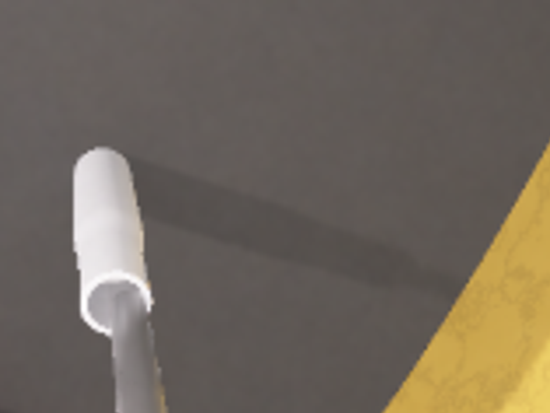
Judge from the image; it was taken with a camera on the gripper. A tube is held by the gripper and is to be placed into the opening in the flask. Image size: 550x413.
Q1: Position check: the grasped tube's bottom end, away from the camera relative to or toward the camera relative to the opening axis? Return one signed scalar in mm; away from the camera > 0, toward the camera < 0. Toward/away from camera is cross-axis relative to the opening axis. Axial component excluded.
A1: 1.3
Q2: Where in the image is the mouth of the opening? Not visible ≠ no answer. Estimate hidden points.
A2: (116, 304)
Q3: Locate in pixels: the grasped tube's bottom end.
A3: (127, 307)
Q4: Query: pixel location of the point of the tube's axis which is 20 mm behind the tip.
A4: (132, 343)
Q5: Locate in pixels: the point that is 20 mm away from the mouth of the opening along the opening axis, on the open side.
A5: (120, 340)
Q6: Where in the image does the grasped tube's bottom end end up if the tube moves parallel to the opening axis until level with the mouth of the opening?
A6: (127, 307)
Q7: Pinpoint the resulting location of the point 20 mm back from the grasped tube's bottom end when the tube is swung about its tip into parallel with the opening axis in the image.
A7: (132, 343)
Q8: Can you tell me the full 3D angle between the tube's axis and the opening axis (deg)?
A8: 0
